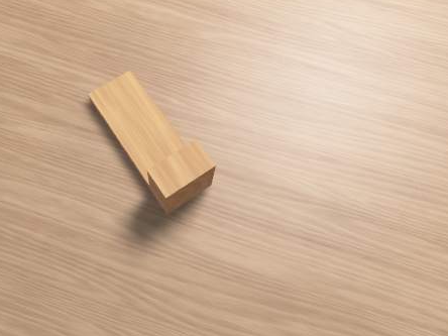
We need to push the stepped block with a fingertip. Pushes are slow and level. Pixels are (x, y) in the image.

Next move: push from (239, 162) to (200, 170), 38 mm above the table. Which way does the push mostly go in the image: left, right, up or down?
left

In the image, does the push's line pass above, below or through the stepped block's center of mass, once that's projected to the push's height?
Below it

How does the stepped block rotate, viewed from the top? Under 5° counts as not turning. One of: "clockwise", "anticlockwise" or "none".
clockwise
